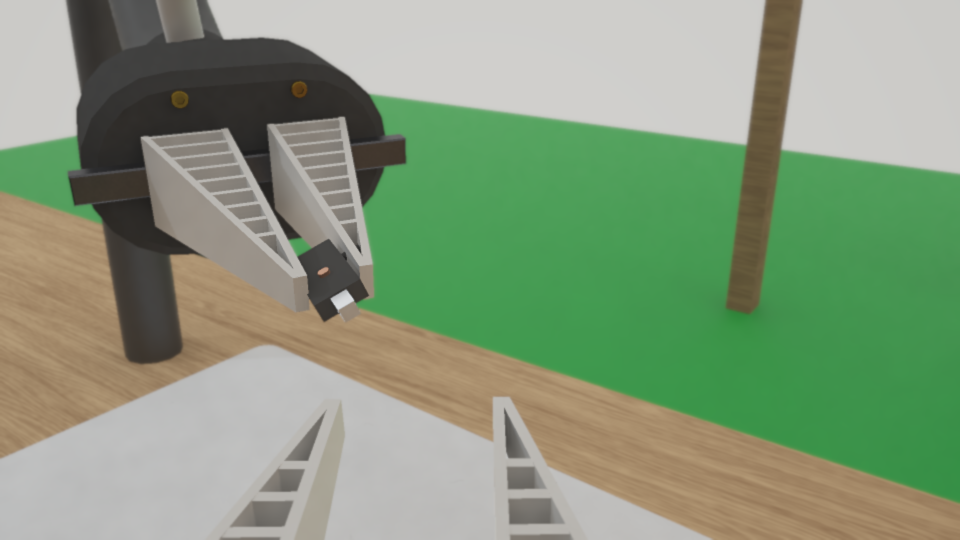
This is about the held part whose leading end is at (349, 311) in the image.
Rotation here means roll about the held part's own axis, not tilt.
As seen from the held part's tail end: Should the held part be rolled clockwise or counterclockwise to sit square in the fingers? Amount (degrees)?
23 deg counterclockwise
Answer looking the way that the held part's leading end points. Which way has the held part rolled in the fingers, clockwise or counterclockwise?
clockwise
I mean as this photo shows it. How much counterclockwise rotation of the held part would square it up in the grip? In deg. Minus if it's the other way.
-23
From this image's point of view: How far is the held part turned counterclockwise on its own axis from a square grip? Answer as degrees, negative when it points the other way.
23
